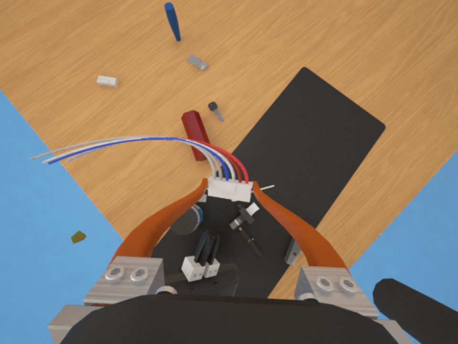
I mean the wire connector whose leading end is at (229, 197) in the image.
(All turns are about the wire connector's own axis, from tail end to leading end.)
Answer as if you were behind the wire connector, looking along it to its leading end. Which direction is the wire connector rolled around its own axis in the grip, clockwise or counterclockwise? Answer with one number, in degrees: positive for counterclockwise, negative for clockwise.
-12.5
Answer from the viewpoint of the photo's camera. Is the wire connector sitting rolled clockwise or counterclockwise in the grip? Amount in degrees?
clockwise, 12.5 degrees
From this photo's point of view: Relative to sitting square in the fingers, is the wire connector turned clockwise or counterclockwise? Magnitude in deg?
clockwise, 12.5 degrees
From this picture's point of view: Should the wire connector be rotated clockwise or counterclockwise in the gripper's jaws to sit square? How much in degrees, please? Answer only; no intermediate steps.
counterclockwise, 12.5 degrees
